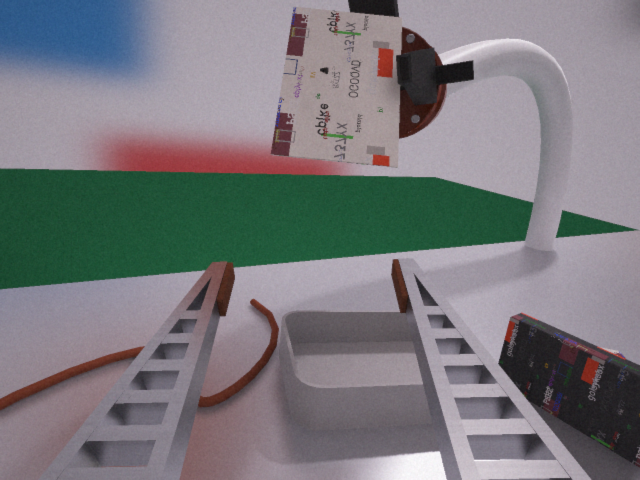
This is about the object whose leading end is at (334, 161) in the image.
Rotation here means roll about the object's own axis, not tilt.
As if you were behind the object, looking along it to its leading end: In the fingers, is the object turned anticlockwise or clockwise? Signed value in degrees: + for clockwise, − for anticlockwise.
-20
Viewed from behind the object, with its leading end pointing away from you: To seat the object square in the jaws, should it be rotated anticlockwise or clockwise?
Clockwise
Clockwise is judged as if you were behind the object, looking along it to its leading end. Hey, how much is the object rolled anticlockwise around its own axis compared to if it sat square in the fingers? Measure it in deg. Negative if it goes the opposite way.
20
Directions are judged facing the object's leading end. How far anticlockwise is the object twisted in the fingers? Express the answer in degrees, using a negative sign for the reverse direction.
-20
